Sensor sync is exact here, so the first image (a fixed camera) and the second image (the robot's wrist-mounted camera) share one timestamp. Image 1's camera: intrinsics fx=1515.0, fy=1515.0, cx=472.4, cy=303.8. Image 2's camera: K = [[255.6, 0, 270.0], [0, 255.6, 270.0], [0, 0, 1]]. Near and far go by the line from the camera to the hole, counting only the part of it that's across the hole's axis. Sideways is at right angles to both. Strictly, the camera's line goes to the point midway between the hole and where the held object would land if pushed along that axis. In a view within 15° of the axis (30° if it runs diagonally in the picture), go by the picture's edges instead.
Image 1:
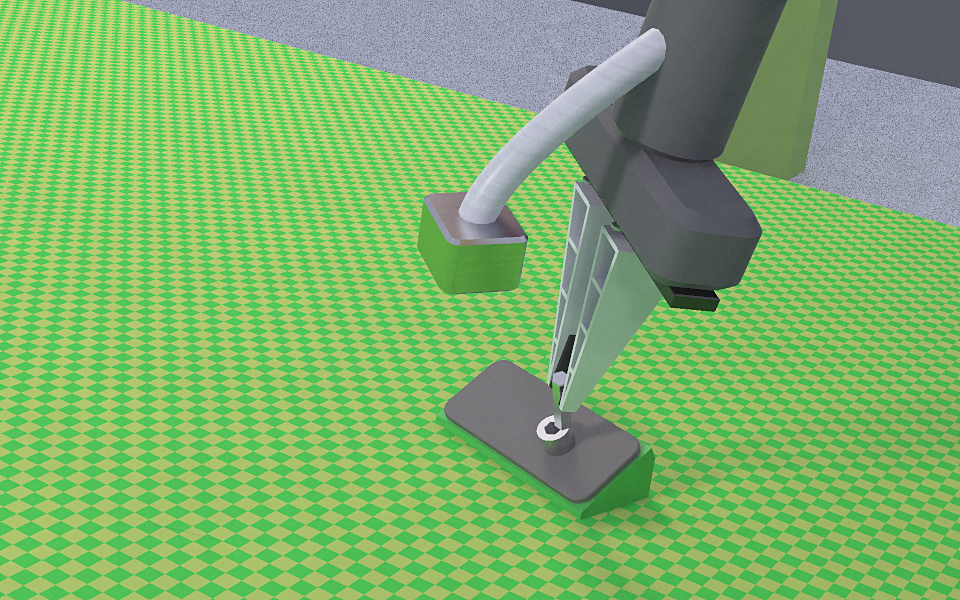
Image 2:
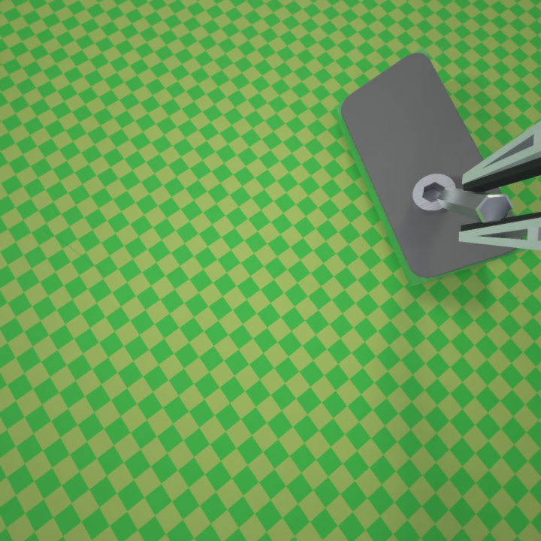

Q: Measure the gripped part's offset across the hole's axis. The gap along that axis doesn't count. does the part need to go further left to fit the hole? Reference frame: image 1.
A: yes
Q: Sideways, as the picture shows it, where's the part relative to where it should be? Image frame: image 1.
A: Too far right
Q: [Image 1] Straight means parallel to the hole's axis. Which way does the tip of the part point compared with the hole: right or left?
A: Left
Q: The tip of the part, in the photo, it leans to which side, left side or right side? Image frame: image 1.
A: left
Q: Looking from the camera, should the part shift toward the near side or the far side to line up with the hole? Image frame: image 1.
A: Far side
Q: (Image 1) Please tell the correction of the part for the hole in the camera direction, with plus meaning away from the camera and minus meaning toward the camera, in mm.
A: +3.4 mm
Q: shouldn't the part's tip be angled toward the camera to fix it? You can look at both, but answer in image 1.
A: yes
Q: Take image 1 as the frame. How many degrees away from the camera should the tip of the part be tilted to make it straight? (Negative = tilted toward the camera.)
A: -18°
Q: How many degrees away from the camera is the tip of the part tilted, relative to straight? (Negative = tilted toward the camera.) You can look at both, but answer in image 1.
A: 18°
